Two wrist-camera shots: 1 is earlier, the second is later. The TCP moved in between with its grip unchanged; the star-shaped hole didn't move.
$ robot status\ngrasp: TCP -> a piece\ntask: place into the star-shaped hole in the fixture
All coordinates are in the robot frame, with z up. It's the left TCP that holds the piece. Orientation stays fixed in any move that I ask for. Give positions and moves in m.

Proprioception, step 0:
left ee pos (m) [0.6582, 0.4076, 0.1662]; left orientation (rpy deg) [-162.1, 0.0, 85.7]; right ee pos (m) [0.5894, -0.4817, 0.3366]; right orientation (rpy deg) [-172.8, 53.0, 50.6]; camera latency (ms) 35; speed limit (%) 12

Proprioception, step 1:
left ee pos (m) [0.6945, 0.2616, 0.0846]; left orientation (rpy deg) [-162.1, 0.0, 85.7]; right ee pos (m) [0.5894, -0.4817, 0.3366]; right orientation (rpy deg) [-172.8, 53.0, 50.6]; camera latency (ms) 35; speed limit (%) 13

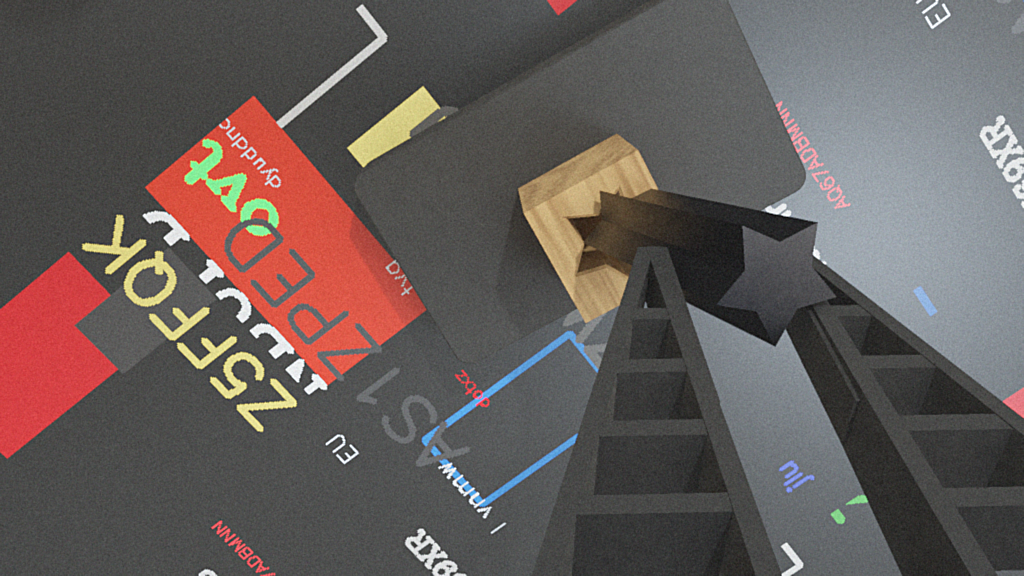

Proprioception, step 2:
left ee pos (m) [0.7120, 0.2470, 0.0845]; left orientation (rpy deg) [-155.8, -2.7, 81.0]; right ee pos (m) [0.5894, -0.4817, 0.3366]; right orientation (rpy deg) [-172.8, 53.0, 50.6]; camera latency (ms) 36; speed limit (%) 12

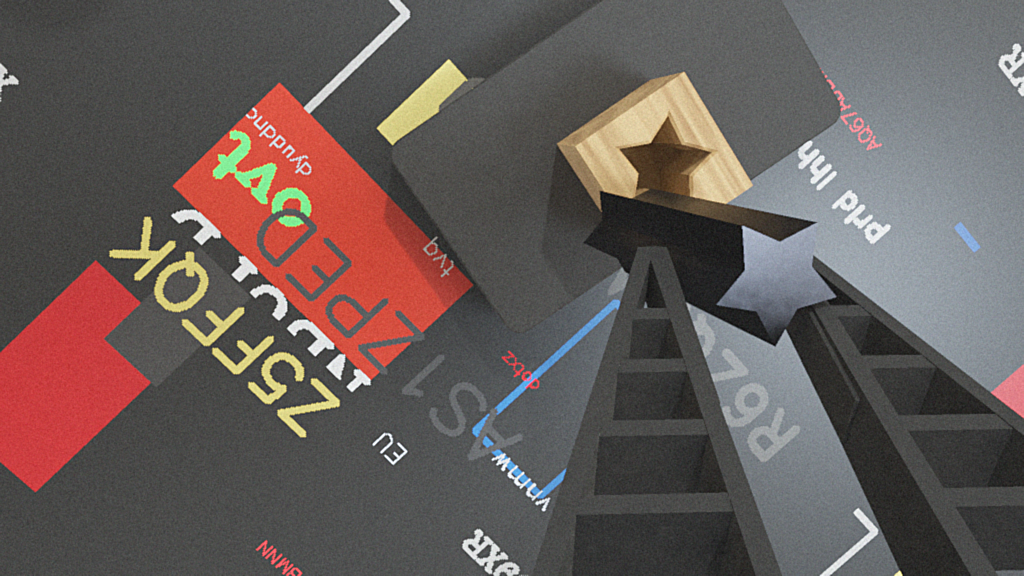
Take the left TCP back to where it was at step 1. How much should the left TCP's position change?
[-0.0175, 0.0146, 0.0001]
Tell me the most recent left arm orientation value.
[-155.8, -2.7, 81.0]
